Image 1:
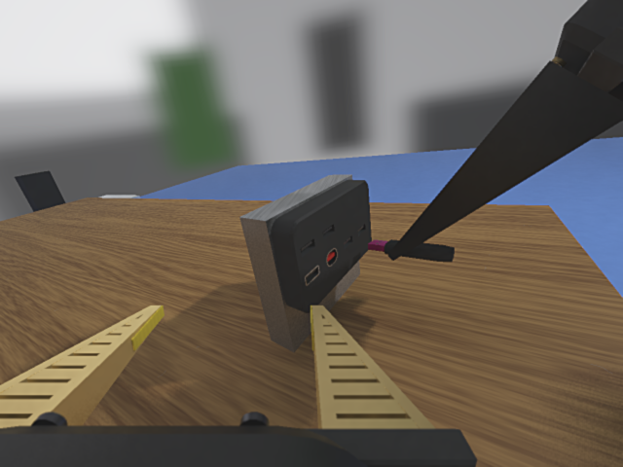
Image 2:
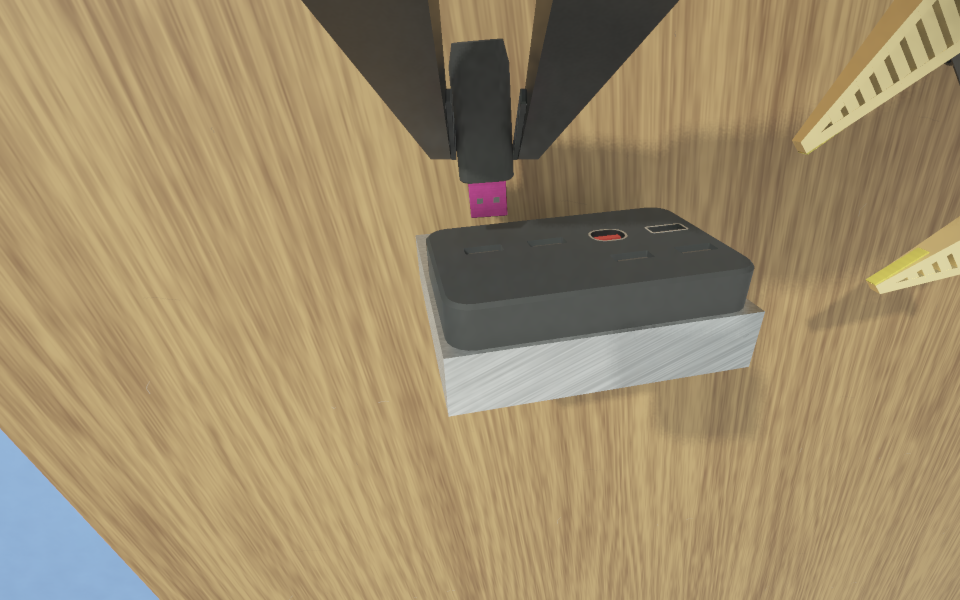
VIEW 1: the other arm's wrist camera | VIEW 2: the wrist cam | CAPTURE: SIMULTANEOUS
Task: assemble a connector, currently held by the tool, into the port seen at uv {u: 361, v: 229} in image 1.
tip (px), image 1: [370, 244]
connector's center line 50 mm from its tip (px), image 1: [451, 254]
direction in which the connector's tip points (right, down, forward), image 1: [-0.81, -0.07, 0.58]
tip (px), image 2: [489, 214]
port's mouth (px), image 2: [483, 249]
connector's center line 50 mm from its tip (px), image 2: [477, 45]
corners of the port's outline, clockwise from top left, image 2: [462, 248], [500, 244], [504, 250], [465, 254]
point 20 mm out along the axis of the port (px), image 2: [481, 188]
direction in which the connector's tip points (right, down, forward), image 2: [0.08, 0.85, 0.51]
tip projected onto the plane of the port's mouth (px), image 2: [489, 237]
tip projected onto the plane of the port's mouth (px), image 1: [360, 242]

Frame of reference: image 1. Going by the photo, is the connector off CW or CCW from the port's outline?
It's off 11° CW.

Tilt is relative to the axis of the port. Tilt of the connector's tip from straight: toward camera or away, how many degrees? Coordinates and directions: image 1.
Toward, 2°

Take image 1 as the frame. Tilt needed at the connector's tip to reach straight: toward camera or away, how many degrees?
Away, 2°

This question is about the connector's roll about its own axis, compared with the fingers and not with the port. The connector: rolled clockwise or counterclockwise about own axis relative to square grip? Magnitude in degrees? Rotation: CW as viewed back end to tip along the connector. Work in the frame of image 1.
0 degrees

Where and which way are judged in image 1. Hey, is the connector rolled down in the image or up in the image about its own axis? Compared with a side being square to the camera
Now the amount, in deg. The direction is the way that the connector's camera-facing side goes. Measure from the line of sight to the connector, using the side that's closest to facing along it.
Can't tell exactly from this view: probably between 4 degrees up and 25 degrees down. I'd look again from closer, or from another side.

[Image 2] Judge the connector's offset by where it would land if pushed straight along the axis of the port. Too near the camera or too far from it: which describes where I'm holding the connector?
Too far from it.

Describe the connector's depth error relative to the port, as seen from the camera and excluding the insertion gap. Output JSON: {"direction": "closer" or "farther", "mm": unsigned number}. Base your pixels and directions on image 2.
{"direction": "farther", "mm": 9}
